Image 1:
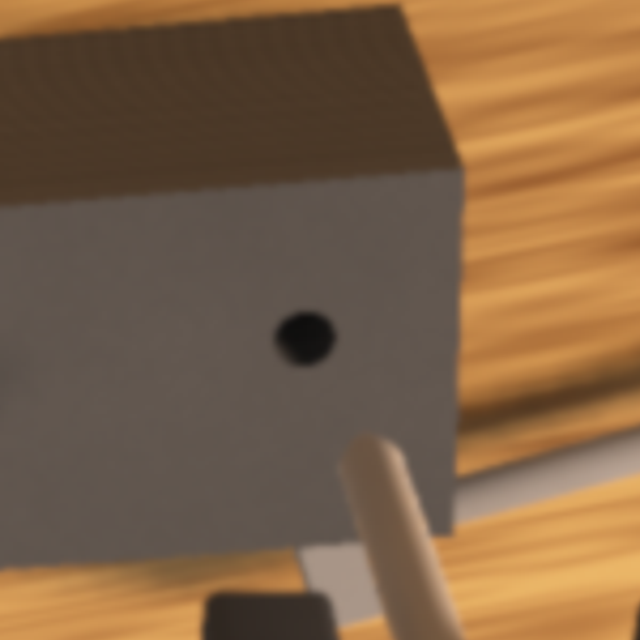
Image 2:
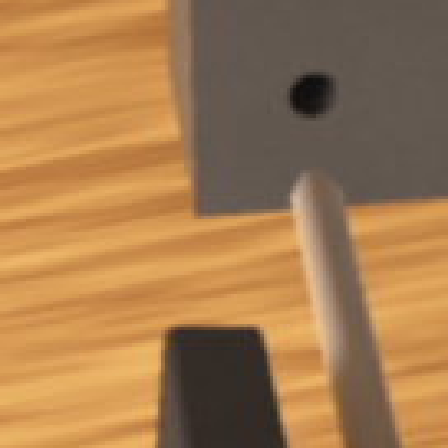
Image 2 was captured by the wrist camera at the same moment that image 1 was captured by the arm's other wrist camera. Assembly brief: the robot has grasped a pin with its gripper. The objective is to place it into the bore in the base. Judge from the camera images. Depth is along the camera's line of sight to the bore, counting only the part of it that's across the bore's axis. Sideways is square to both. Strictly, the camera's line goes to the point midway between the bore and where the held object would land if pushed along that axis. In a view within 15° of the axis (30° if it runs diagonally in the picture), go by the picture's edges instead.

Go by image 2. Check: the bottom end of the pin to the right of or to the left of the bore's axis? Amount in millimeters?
left, 2.2 mm
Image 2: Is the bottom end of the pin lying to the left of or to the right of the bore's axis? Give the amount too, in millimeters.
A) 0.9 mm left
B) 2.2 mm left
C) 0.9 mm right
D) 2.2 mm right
B
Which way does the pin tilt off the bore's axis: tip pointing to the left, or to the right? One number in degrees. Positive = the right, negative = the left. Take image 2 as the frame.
2
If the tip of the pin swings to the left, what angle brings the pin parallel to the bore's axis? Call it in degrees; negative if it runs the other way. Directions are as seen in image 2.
2
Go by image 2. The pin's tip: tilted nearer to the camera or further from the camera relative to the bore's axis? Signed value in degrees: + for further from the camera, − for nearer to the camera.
-3
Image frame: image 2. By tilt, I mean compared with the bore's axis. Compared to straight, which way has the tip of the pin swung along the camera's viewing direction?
Toward the camera
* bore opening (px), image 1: (304, 339)
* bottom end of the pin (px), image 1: (365, 449)
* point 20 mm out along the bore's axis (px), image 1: (338, 482)
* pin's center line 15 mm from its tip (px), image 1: (401, 558)
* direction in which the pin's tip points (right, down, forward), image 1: [-0.02, -0.54, 0.84]
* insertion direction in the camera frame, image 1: [0.00, -0.59, 0.81]
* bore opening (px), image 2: (313, 95)
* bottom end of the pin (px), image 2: (312, 181)
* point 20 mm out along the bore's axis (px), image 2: (346, 202)
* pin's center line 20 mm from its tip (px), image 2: (343, 319)
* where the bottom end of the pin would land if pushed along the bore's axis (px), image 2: (288, 97)
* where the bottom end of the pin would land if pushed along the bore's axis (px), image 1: (336, 337)
